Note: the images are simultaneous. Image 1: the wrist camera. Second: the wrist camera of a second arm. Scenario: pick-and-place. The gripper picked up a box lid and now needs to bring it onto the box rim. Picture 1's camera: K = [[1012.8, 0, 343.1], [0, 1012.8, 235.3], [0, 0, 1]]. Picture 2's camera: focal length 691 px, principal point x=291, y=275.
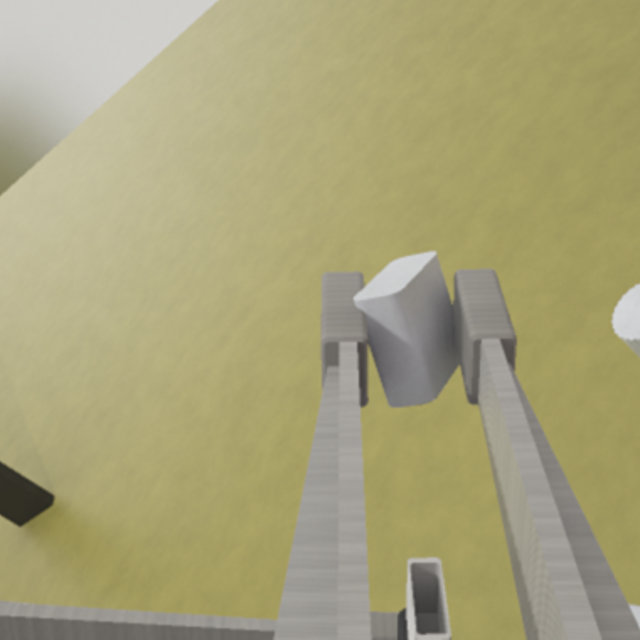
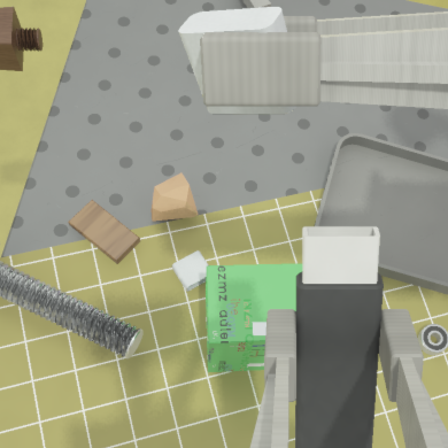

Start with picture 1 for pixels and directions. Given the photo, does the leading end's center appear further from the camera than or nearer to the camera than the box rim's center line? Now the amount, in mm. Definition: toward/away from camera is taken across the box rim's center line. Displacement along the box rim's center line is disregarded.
19 mm further

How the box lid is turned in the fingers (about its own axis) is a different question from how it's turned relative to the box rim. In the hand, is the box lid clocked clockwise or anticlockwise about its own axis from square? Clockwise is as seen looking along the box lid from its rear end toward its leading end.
clockwise

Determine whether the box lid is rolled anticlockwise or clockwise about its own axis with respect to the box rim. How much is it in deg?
22.4 degrees clockwise

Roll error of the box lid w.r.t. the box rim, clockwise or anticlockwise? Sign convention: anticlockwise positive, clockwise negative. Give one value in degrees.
-22.4

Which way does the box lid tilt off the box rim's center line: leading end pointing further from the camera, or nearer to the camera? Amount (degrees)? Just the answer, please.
12.2 degrees nearer
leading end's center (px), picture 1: x=429, y=379
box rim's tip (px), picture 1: x=428, y=596
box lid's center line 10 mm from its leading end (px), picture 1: x=411, y=323
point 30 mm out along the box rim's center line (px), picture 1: x=432, y=445
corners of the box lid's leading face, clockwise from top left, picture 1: x=425, y=357, x=471, y=350, x=434, y=403, x=384, y=410
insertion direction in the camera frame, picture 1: [0.02, 0.90, 0.43]
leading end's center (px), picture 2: x=255, y=103
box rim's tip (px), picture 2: x=341, y=231
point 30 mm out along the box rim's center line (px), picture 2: x=345, y=100
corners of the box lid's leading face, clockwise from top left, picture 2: x=221, y=92, x=306, y=91, x=292, y=115, x=205, y=115
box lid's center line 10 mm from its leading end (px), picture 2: x=241, y=60
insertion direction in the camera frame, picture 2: [0.00, 0.89, 0.46]
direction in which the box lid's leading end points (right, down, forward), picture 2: [0.23, 0.69, 0.69]
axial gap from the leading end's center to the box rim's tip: 29 mm
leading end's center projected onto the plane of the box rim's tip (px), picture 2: x=258, y=229
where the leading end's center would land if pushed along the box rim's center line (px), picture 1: x=426, y=516

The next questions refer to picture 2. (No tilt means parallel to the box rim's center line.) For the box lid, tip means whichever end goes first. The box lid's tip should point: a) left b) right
a
